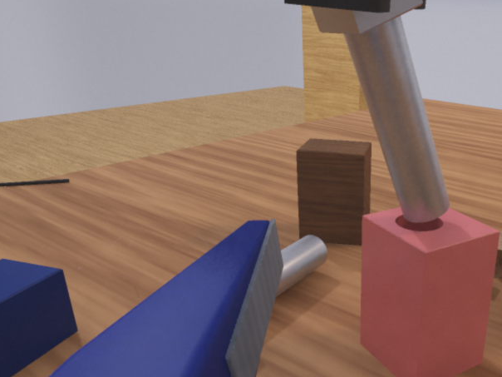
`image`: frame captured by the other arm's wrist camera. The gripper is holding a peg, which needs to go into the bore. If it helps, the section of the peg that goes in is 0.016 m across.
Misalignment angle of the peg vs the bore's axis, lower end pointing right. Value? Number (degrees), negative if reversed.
17
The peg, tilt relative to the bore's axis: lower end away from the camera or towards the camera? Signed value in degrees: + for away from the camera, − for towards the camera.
13
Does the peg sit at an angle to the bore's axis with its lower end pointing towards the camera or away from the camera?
Away
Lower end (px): (426, 208)
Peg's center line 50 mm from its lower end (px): (382, 61)
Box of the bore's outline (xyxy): [395, 213, 443, 231]
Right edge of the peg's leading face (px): (449, 203)
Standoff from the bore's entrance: 0.5 cm
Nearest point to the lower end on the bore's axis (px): (420, 207)
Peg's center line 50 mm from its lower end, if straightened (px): (437, 47)
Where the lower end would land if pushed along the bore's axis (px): (425, 222)
